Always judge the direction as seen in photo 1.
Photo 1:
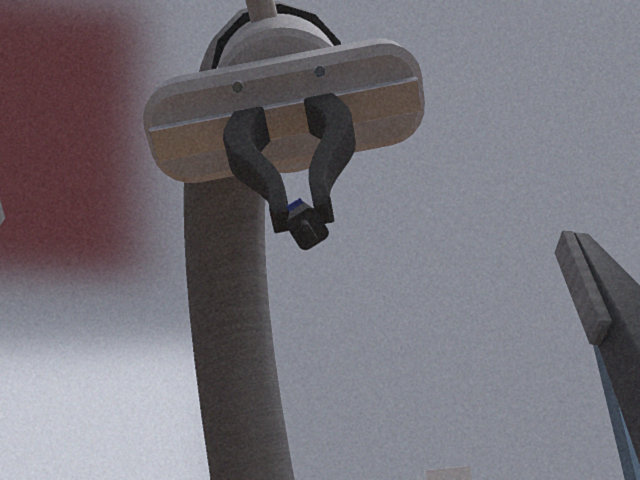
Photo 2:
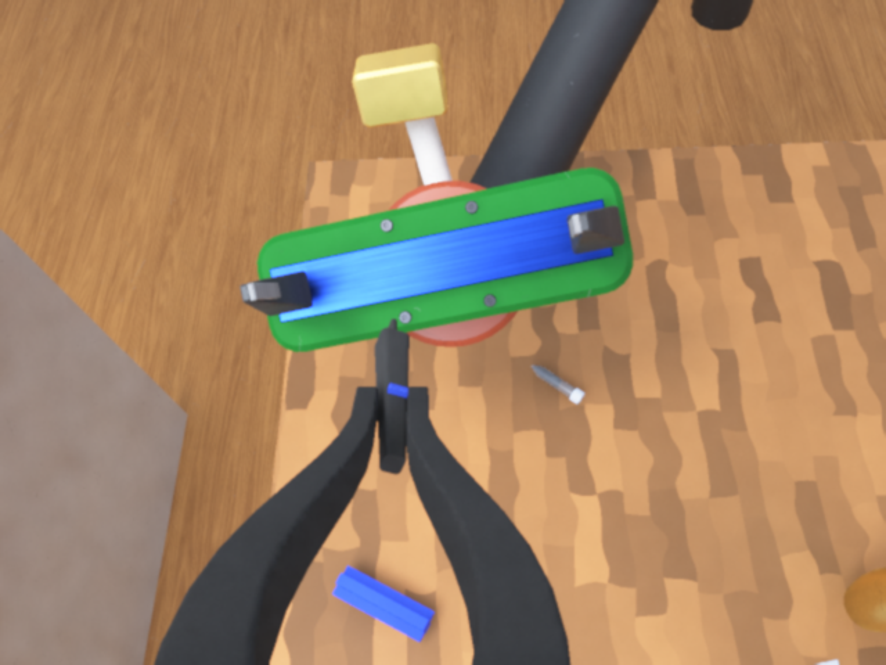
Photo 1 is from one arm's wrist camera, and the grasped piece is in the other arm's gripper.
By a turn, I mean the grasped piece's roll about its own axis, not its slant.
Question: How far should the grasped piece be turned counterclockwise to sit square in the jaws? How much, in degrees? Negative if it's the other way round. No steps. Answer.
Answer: -21
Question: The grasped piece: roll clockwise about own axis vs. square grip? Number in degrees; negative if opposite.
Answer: -21
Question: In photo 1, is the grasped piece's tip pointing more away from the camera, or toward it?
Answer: toward
